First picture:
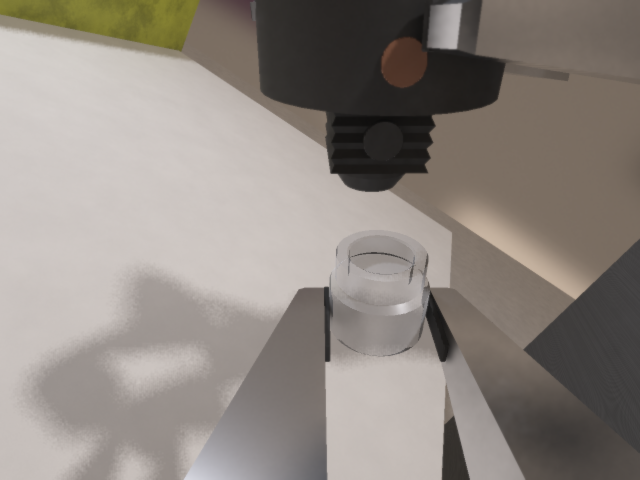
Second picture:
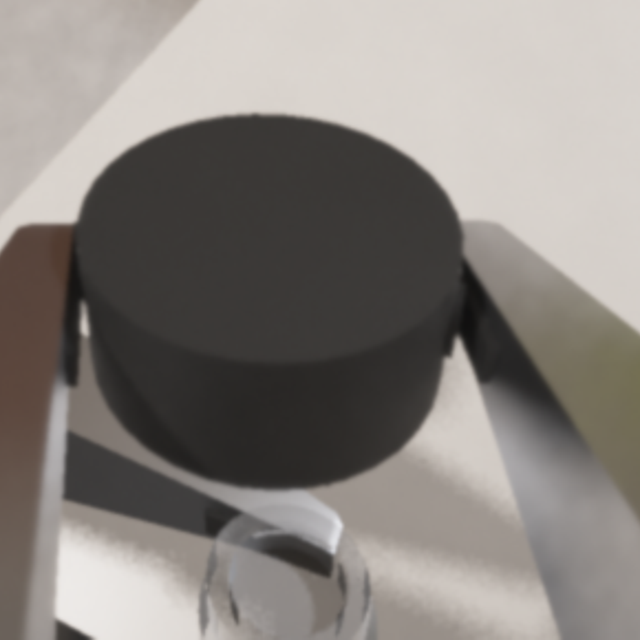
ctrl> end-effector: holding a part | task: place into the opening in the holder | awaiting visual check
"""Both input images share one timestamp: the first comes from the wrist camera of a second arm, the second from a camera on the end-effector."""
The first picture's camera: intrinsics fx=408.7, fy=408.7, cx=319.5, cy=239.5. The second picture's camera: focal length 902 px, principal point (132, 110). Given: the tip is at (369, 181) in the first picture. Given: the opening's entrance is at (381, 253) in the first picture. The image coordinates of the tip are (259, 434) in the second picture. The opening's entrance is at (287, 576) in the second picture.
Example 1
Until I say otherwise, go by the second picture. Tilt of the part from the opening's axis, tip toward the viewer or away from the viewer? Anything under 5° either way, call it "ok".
ok
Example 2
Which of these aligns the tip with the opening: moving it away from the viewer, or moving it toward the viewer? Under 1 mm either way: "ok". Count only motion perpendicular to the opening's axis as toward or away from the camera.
Toward
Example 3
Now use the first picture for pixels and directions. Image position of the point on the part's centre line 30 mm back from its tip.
(381, 15)
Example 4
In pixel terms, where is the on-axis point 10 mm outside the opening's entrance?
(385, 217)
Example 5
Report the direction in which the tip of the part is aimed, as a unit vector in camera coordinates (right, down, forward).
[-0.01, 0.86, 0.51]
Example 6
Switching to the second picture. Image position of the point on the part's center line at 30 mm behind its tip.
(263, 268)
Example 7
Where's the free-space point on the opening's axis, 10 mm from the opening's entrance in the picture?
(288, 534)
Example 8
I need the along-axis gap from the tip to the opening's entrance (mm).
22 mm
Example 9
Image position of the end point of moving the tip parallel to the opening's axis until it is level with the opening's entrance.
(260, 531)
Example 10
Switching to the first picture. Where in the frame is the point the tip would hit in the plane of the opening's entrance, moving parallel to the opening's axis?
(363, 266)
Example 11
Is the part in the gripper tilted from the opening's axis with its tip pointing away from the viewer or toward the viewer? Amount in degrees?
Toward, 1°
